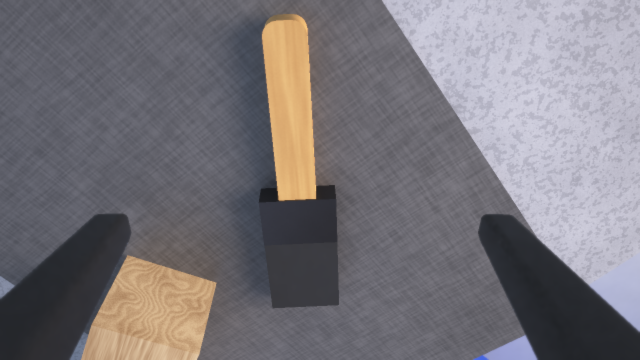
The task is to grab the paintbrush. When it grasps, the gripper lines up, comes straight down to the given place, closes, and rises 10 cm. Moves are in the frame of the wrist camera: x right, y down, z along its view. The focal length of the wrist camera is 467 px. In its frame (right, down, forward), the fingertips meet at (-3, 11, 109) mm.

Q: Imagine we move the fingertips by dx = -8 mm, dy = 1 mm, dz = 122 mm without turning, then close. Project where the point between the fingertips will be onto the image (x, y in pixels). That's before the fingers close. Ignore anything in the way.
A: (298, 203)

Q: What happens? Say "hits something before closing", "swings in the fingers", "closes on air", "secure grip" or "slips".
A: secure grip

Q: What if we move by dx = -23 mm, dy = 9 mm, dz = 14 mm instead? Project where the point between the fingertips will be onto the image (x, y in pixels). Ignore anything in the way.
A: (219, 252)

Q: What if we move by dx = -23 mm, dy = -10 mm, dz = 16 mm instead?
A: (223, 181)

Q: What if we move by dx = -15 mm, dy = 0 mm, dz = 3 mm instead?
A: (246, 223)

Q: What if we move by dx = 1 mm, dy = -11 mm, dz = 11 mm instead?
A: (310, 179)

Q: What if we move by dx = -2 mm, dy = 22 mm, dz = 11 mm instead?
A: (299, 305)

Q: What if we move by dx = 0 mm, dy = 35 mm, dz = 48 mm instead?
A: (310, 314)

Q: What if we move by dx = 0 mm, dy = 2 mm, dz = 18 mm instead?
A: (308, 227)
